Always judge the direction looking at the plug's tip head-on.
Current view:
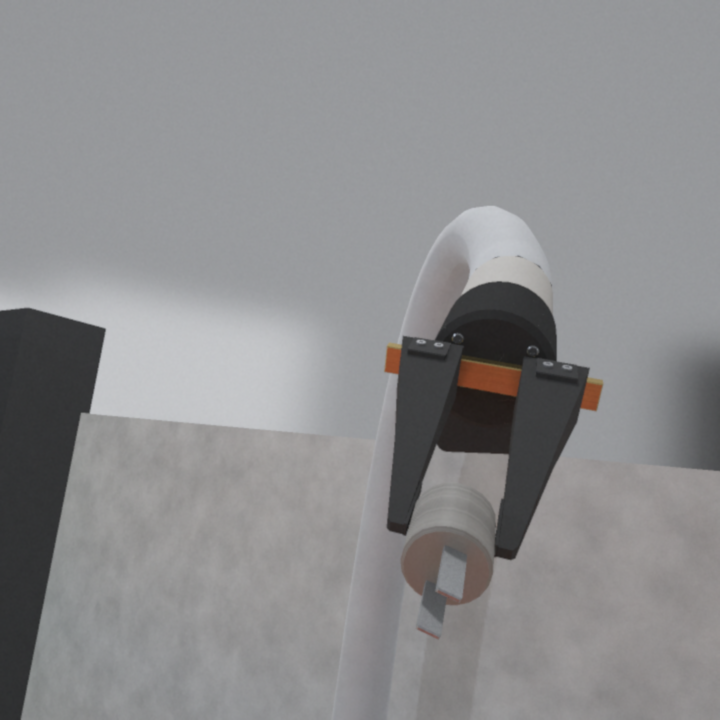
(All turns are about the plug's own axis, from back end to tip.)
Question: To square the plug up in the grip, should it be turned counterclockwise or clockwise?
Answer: counterclockwise

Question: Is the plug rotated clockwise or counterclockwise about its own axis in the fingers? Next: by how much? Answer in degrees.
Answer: clockwise, 15 deg
